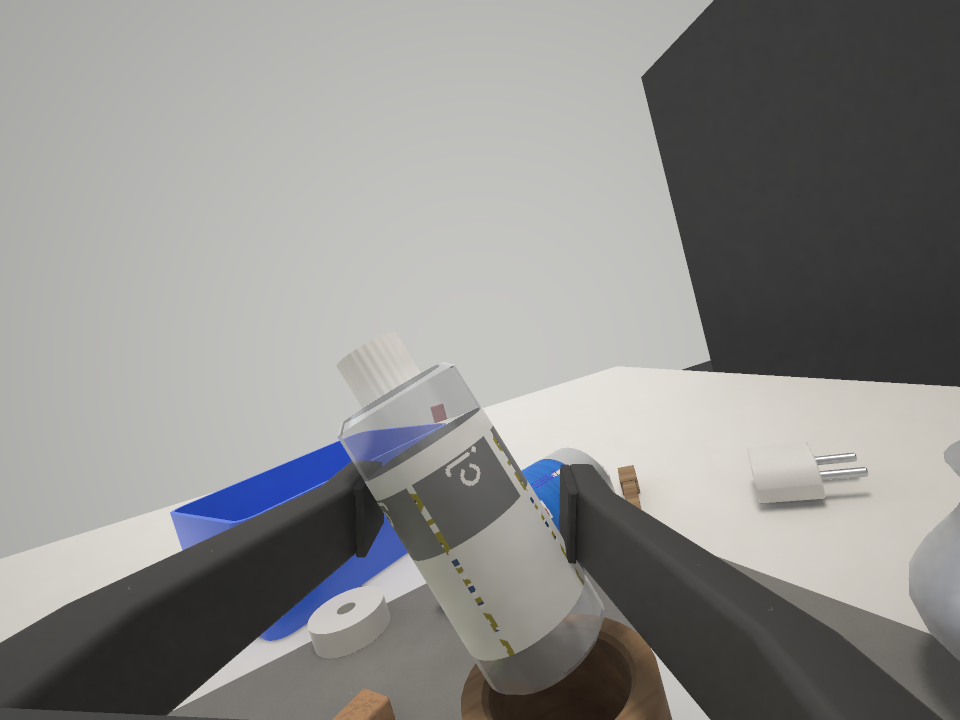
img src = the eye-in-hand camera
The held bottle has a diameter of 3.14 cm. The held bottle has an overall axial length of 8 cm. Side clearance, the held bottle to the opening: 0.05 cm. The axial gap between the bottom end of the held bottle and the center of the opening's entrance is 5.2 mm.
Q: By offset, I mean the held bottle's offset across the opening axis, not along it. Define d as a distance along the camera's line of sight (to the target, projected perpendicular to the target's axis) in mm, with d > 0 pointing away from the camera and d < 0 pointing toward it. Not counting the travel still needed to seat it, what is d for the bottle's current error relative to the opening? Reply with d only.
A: 4.0
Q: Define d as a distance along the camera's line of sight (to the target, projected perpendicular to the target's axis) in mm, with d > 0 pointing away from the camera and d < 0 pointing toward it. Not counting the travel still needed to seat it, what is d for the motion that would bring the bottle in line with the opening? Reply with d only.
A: -4.0
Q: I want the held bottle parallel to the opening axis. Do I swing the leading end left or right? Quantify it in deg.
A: 16.1° left
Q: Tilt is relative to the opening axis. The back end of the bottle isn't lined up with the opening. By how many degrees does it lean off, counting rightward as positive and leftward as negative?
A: -16.1°
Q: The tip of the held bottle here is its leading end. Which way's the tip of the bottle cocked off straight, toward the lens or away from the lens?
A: Toward
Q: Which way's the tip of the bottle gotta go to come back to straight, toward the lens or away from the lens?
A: Away
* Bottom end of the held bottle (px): (548, 644)
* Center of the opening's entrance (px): (556, 677)
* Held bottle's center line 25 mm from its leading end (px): (491, 551)
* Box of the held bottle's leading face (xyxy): [498, 602, 600, 694]
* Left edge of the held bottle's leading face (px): (498, 676)
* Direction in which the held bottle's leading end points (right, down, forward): [0.53, 0.85, -0.01]
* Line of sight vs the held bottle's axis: 61.8°
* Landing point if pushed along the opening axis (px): (554, 665)
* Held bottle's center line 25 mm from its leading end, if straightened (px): (520, 543)
